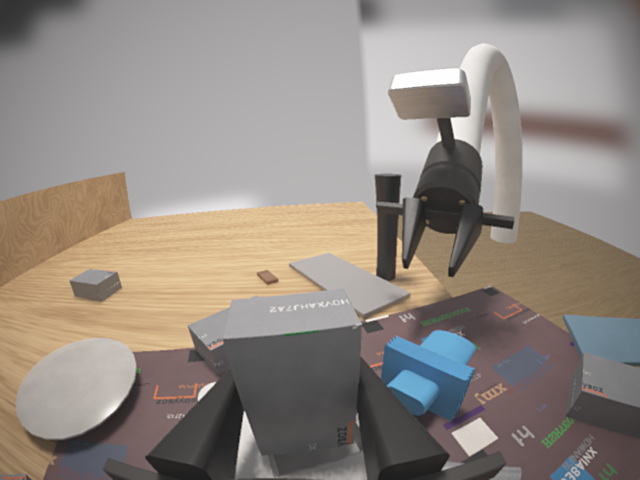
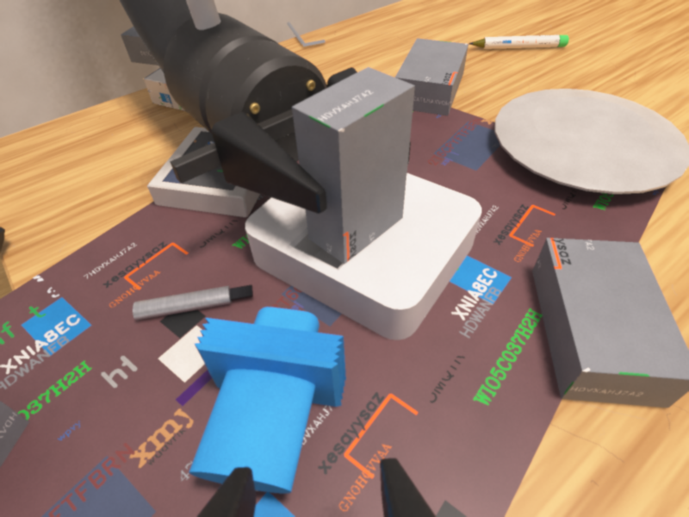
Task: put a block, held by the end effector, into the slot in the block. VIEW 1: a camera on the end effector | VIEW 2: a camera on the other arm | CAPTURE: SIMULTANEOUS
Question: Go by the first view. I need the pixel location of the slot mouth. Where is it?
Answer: [316, 439]

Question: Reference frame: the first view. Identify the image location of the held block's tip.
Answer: [304, 430]

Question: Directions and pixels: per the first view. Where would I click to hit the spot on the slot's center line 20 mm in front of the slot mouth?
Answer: [314, 417]

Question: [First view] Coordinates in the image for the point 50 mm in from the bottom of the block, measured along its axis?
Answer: [295, 362]

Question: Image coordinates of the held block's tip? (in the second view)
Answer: [356, 228]

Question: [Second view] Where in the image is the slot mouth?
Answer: [341, 227]

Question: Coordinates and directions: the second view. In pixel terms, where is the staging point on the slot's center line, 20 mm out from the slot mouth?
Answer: [339, 198]

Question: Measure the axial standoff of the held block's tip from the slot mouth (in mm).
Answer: 0.1 mm

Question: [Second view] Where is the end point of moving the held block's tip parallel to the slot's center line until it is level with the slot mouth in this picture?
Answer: [356, 228]

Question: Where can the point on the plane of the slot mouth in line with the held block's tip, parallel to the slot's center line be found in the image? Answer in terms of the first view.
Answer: [304, 431]

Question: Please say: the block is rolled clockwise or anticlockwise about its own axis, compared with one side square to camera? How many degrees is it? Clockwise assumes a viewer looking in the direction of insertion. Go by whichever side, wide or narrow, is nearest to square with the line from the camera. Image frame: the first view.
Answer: Anticlockwise, 0.3 degrees

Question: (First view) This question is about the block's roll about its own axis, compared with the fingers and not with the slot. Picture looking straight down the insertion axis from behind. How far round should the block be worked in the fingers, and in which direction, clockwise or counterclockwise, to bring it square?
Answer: 6.7° clockwise

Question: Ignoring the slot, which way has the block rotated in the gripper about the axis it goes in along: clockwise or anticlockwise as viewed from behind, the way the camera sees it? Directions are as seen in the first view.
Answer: anticlockwise

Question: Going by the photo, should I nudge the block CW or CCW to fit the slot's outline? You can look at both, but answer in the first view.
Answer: Nudge it 9.5° CCW.

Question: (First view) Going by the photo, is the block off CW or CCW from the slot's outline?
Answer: It's off 9.5° CW.

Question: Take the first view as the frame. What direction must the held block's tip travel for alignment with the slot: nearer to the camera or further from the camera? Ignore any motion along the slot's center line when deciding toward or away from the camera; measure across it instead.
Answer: Nearer

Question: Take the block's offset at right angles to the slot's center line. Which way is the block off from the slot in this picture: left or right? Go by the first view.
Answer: left

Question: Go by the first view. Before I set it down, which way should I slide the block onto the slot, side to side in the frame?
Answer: Right

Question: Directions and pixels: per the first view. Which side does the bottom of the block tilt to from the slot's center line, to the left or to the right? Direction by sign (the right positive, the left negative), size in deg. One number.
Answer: 0.0
